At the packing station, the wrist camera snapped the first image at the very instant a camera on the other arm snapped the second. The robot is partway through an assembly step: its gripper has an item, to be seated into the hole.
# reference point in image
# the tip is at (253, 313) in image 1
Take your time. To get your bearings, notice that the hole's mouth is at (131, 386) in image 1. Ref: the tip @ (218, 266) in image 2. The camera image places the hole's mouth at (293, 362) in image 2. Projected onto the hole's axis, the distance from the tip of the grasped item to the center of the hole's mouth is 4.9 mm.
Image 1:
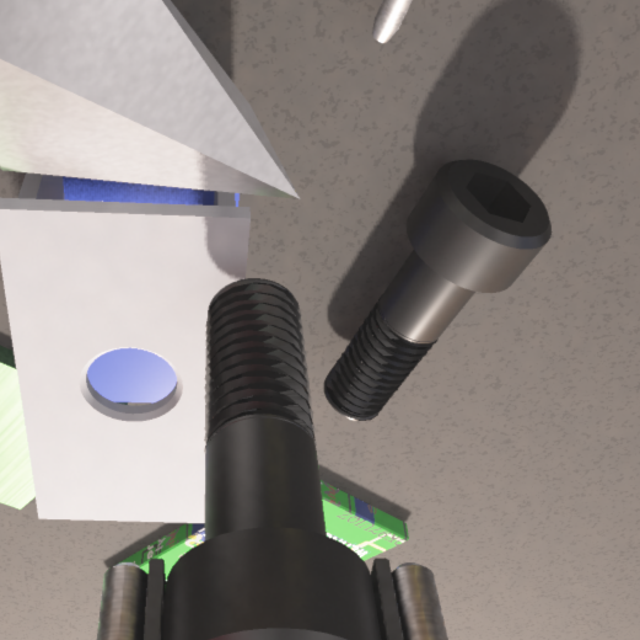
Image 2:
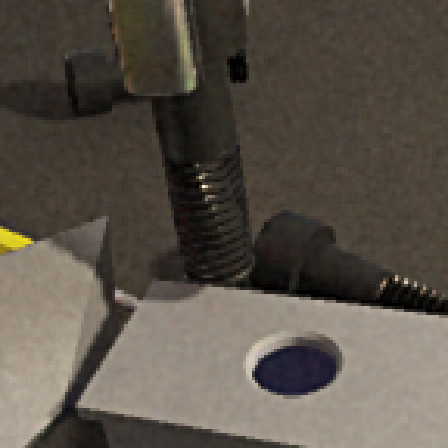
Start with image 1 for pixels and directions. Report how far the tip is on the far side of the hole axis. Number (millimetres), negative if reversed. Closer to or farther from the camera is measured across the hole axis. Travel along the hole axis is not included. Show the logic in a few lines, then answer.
Image 1: tip at (253, 313), hole at (131, 386)
Image 2: tip at (218, 266), hole at (293, 362)
Let g be the gap along the axis, d the offset away from image 1's camera, and s the offset to the right in image 1
s ≈ 21.2 mm
In image 1 it looks -14.1 mm out along the axis: 0.7 g + 0.71 d - 0.07 s = -14.1
In image 2 it looks 22.2 mm out along the axis: 0.74 g - 0.23 d + 0.64 s = 22.2
Solving: g = 4.7 mm, d = -22.4 mm
Answer: -22.4

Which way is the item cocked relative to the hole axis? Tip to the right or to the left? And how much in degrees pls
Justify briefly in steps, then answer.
Tip at (253, 313)
50 mm back along its center line: (267, 572)
If it were straight, that would be at (267, 572)
The difference has a component of 0.4 px to the left
At about 8.14 px/mm, that's 0.4 / 8.14 = 0.0 mm
Its rear end leans asin(0.0 / 50) = 0° that way
Answer: 0°

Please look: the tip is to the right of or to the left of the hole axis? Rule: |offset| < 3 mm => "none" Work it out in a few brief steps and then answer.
Tip at (253, 313), hole at (131, 386)
Gap along the axis ≈ 4.9 mm
Pushed straight in, it lands at (252, 295)
Its miss has a component of 117.5 px to the right
Scale that way ≈ 5.55 px/mm
Offset = 117.5 / 5.55 = 21.2 mm
Answer: right

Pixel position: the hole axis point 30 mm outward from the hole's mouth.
(117, 516)

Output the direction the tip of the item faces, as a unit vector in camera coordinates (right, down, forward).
[0.00, -0.65, 0.76]

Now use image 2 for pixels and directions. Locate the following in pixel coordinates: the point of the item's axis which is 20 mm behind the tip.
(206, 188)

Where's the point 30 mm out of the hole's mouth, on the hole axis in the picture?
(281, 237)

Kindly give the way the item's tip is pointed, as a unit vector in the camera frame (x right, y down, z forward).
[0.16, 0.71, 0.68]

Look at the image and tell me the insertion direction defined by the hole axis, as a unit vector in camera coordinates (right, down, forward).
[0.16, 0.71, 0.68]

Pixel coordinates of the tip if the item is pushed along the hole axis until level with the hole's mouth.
(221, 283)
